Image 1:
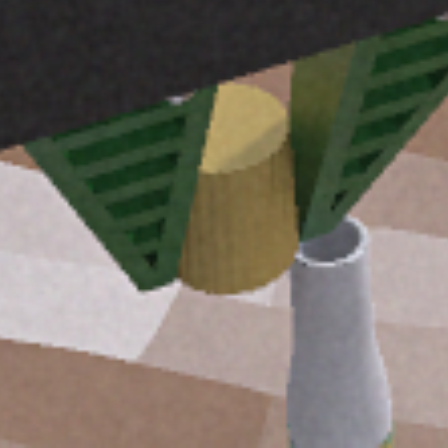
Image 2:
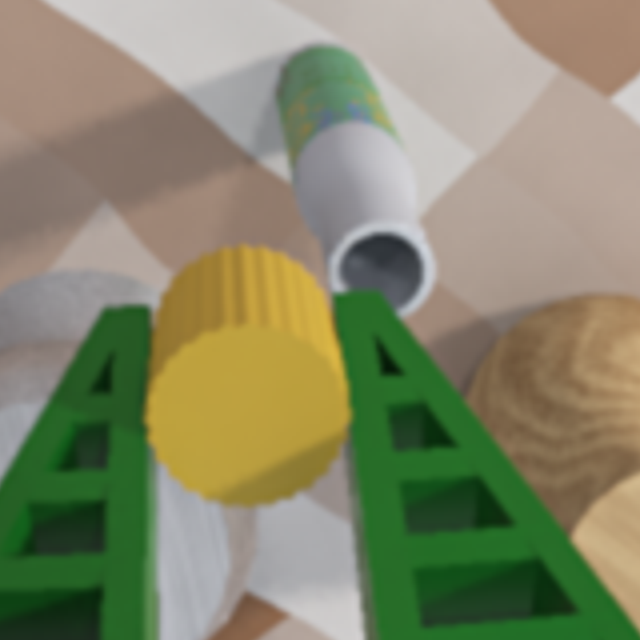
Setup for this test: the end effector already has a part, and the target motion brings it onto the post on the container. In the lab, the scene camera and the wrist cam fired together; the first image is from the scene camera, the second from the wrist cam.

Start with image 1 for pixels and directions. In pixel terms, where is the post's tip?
[327, 239]
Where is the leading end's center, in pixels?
[231, 248]
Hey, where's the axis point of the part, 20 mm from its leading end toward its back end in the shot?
[221, 134]
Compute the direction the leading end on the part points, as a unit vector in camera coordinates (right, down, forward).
[0.02, 0.85, 0.53]
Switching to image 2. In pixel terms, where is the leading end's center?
[242, 329]
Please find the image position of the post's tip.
[381, 273]
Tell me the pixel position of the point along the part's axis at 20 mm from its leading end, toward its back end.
[248, 413]
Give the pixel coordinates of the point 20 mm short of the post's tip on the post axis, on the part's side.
[403, 346]
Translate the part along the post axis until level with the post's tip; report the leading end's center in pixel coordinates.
[241, 307]
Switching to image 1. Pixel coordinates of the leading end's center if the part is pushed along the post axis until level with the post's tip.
[234, 284]
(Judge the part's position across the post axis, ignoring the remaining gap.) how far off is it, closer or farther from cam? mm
closer, 7.2 mm
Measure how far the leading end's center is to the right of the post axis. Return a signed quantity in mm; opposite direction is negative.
-13.0
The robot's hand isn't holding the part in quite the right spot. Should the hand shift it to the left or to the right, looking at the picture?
It should shift it to the right.
